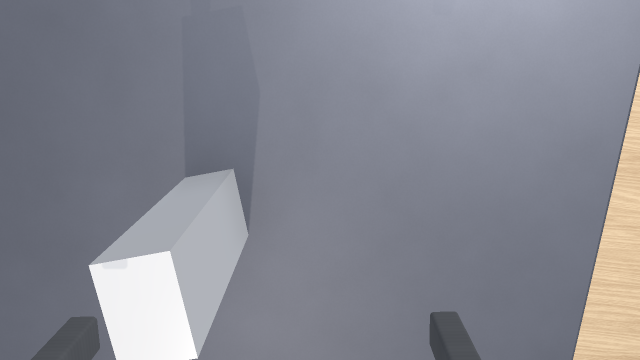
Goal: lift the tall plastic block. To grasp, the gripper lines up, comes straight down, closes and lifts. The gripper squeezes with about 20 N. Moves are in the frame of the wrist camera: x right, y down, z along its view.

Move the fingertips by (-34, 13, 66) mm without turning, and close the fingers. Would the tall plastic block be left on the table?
Yes.
